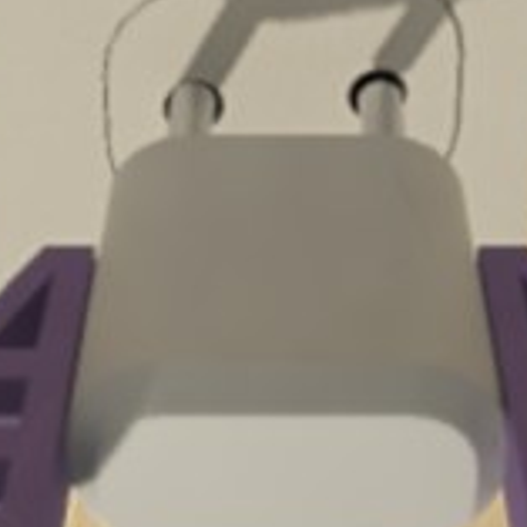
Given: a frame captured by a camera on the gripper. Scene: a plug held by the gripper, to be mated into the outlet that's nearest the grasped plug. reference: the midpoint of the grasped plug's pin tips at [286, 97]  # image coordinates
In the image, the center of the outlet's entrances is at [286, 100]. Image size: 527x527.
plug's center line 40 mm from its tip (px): [286, 414]
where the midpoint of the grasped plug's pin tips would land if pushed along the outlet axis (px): [284, 89]
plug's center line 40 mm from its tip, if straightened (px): [348, 411]
